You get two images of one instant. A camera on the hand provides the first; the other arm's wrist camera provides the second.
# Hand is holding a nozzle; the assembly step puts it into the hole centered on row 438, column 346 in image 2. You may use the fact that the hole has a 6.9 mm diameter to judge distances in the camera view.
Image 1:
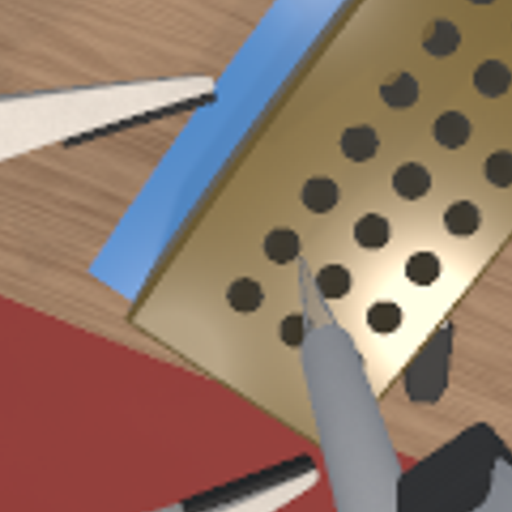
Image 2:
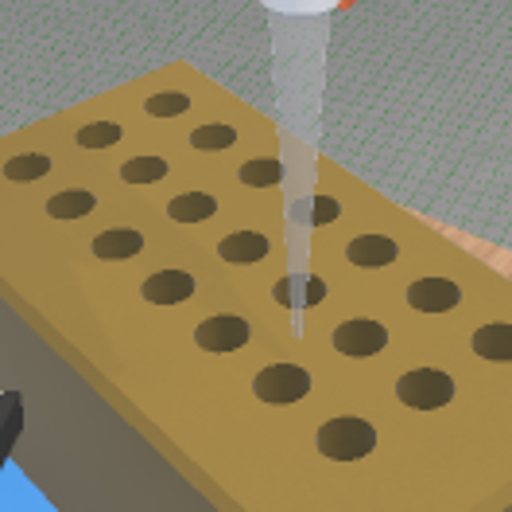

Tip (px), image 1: x=300, y=259
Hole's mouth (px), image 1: x=245, y=295
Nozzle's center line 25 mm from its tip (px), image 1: x=315, y=310
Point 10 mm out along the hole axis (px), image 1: x=241, y=313
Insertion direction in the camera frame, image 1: [-0.07, -0.37, 0.93]
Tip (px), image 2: x=297, y=335
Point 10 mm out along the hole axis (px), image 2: x=341, y=371
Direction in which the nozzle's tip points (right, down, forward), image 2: [-0.04, 0.80, 0.60]
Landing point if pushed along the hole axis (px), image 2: x=300, y=364
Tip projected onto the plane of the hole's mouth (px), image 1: x=301, y=252

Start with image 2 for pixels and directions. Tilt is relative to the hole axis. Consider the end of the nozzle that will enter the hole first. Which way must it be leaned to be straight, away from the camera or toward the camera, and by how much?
Away from the camera, 5.1°

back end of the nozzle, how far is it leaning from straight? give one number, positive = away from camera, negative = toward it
+5.1°

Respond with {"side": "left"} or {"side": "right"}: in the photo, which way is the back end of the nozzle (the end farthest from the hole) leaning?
{"side": "right"}

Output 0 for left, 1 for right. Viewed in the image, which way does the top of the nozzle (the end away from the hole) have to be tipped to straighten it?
0

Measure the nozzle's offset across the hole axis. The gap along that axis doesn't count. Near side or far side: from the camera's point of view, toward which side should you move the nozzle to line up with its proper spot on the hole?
Near side

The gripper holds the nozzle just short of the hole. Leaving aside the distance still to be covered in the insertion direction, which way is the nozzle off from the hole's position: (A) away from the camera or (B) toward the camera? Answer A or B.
A

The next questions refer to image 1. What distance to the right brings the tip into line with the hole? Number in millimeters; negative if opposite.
-9

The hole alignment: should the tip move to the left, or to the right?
Left

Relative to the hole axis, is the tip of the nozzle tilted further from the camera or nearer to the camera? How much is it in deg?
1.7° nearer

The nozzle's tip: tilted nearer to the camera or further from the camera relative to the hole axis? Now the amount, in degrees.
1.7° nearer
